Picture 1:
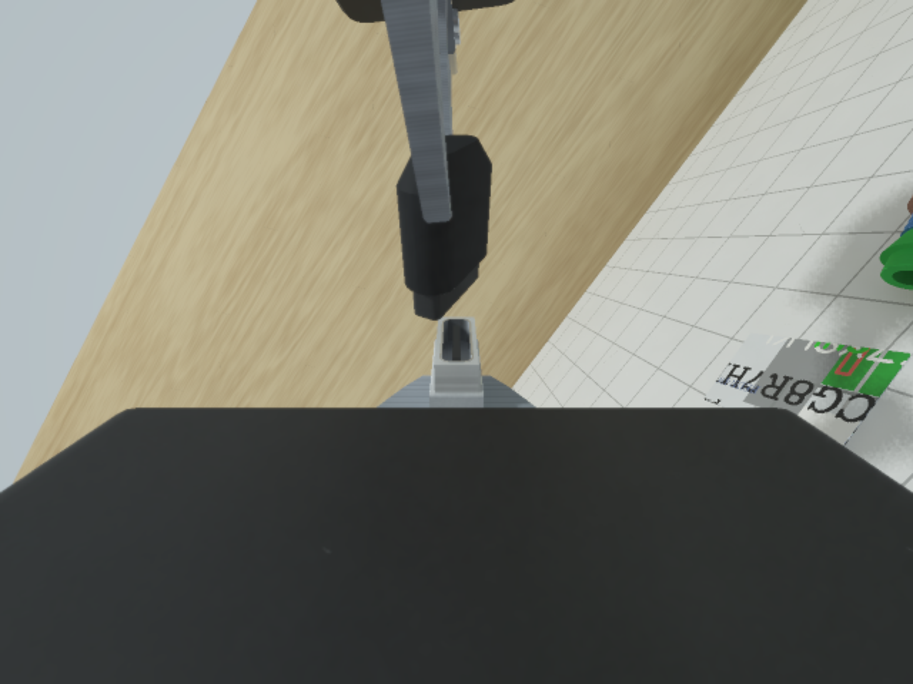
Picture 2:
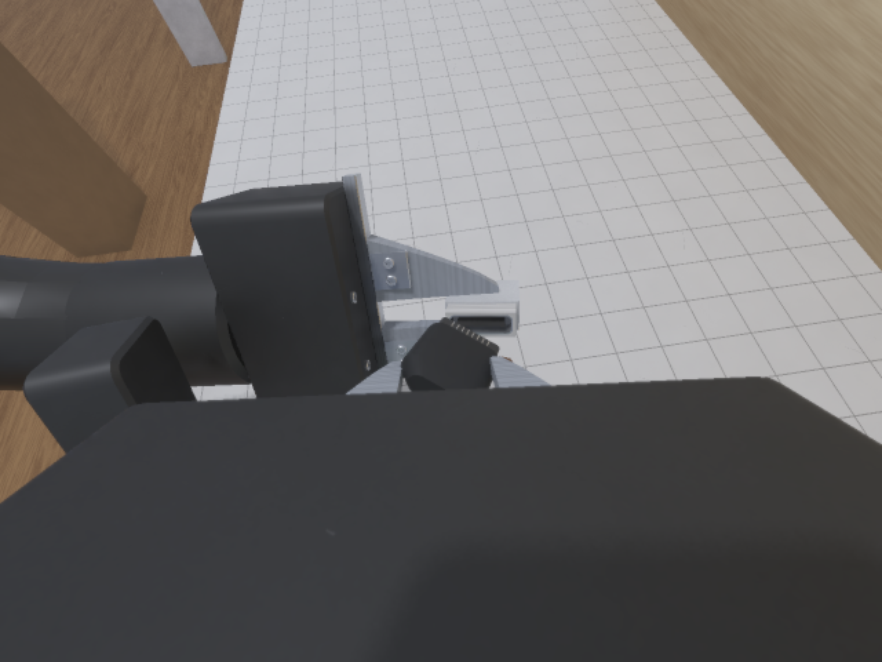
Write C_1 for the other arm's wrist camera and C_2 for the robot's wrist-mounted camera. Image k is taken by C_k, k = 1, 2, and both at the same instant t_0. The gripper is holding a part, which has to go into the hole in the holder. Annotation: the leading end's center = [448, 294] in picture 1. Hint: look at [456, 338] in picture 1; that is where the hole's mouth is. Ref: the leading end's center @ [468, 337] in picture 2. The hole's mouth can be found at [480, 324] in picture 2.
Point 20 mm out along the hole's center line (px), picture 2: [476, 348]
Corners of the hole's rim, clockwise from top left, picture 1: [444, 319], [468, 319], [471, 361], [441, 361]
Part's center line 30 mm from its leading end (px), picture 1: [447, 180]
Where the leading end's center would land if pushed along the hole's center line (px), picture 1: [449, 344]
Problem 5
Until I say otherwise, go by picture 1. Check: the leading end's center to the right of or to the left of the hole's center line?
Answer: Left
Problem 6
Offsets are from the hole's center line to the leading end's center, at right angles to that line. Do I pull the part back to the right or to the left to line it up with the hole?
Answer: right
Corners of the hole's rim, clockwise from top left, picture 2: [449, 316], [511, 316], [511, 333], [451, 332]
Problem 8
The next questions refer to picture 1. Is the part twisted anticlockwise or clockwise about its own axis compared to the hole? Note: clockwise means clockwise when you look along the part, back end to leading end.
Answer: Clockwise
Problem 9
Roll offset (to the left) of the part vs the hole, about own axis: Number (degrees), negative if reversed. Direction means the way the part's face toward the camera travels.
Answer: 27
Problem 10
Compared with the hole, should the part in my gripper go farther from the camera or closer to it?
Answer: It should go farther from the camera.
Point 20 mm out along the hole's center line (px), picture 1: [456, 274]
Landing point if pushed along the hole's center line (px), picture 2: [472, 320]
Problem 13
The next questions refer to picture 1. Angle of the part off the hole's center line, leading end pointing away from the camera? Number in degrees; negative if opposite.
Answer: 11
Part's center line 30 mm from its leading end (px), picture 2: [442, 381]
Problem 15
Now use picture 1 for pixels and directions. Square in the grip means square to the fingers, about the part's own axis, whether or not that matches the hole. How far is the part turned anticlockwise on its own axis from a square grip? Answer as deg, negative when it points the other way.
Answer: -24
